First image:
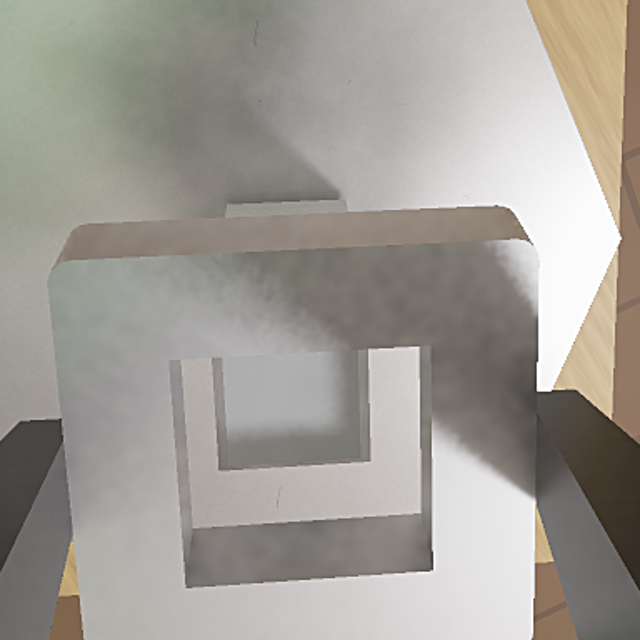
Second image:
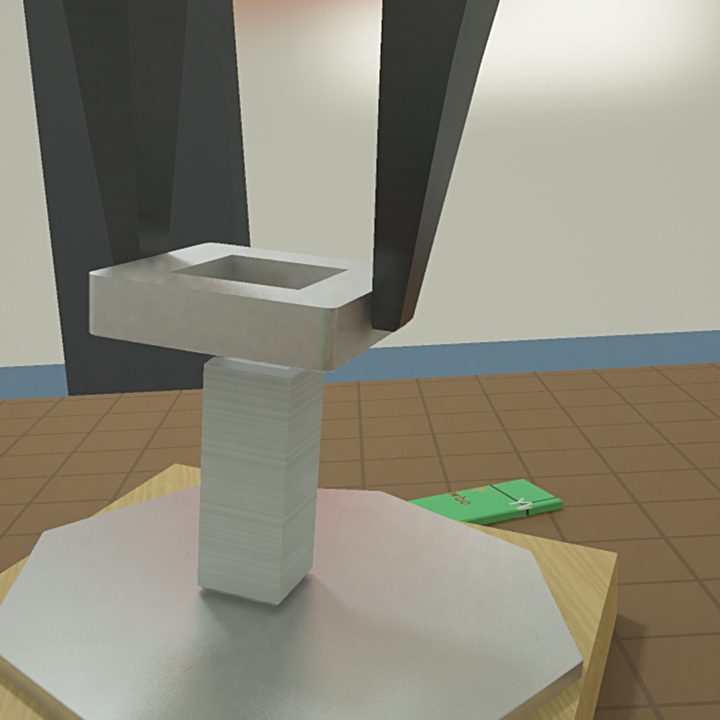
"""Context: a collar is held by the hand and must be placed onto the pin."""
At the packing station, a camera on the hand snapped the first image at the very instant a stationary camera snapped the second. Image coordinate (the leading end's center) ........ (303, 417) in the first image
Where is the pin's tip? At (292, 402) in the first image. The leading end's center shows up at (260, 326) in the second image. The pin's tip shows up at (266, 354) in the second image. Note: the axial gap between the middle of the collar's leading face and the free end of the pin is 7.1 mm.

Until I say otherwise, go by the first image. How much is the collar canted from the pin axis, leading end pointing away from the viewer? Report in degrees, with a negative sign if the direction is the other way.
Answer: 0

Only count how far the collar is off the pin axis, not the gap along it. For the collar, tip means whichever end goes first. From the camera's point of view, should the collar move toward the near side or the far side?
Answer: Toward the far side.

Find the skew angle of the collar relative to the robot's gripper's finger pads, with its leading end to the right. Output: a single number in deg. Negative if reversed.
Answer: 0

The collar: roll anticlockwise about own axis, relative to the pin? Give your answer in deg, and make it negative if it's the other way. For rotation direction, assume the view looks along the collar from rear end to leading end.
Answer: 0

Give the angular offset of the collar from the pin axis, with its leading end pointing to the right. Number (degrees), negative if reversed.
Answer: 0

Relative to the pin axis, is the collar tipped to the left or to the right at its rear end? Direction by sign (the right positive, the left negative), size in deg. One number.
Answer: 0
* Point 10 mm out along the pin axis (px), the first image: (293, 436)
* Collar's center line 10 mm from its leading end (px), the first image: (305, 453)
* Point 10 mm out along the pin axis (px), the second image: (268, 315)
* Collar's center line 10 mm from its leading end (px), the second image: (262, 287)
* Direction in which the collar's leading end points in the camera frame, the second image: [-0.07, 0.96, 0.26]
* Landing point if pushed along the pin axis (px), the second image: (259, 354)
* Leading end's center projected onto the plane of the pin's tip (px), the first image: (302, 394)
